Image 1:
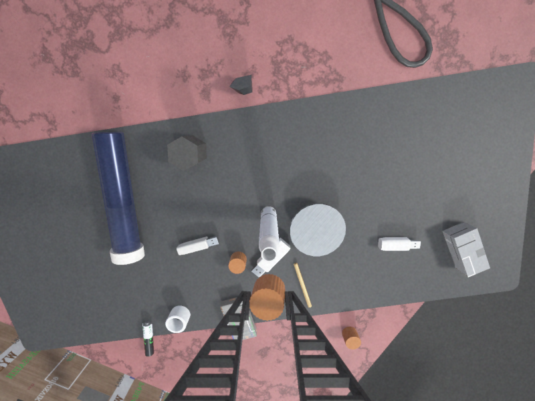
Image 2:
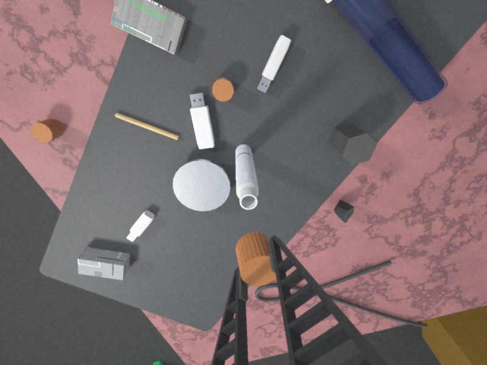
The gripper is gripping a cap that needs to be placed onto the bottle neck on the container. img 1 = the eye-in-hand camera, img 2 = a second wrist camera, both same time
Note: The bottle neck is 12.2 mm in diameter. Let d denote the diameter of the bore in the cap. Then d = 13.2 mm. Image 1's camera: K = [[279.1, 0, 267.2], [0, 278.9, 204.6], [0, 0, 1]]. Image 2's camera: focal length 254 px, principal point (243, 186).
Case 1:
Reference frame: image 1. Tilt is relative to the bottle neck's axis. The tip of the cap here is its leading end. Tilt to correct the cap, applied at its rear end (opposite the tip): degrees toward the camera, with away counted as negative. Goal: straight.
-5°
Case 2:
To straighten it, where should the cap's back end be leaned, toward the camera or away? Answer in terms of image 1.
It should be leaned away from the camera.
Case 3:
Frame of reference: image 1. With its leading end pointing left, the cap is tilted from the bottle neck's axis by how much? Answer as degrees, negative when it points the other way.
-5
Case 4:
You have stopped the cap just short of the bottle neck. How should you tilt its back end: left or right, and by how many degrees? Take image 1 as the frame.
Right, 5°
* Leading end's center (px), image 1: (269, 288)
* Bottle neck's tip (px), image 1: (269, 254)
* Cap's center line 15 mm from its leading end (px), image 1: (267, 302)
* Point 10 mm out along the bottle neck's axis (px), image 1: (269, 260)
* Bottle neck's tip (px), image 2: (248, 202)
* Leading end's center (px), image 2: (253, 246)
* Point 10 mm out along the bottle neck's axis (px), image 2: (249, 210)
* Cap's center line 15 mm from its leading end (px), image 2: (259, 267)
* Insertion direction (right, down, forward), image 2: [-0.03, -0.46, 0.89]
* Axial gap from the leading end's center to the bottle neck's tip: 45.0 mm
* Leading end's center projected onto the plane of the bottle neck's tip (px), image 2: (248, 202)
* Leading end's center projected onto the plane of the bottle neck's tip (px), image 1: (269, 254)
